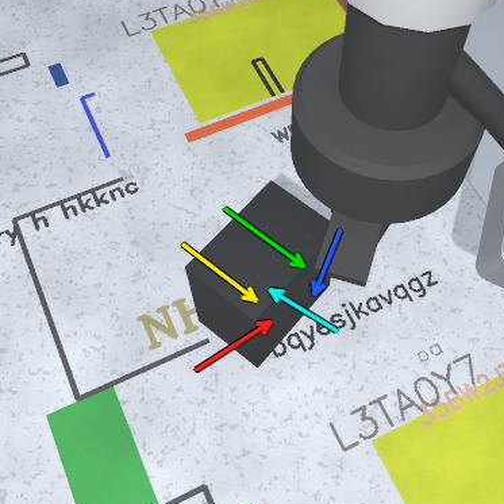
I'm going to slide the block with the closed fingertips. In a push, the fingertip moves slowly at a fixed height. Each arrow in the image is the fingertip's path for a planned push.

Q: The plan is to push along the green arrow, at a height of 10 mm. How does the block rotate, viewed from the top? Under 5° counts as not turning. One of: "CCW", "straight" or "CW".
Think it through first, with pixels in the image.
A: The push goes from (225, 209) to (303, 265).
In the image, it goes mostly right.
The center of mass is at (264, 277). Projected to the push's height, it's at (264, 296).
The push's line passes above the center of mass.
Pushing right, above the center of mass, turns it clockwise.
Answer: CW
